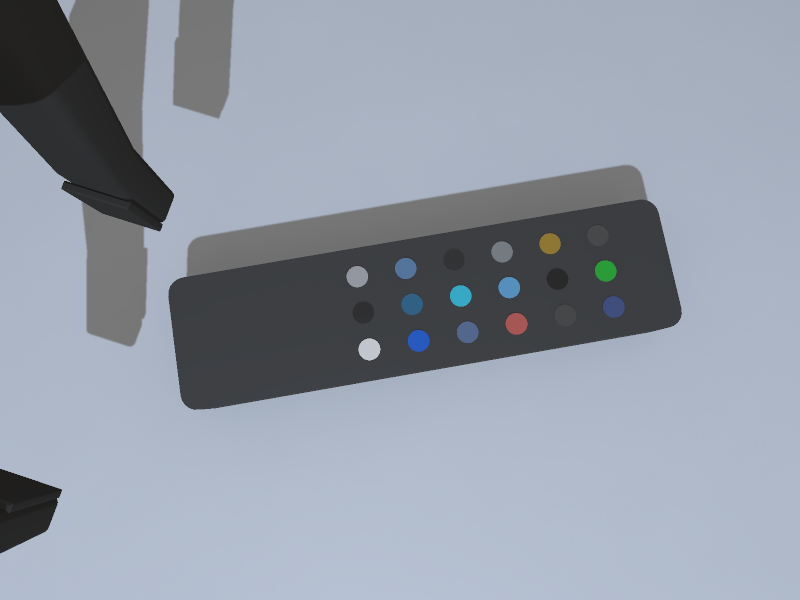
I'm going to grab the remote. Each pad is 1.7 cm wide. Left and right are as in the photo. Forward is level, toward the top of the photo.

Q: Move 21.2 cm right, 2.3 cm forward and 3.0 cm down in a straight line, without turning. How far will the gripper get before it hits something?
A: All the way
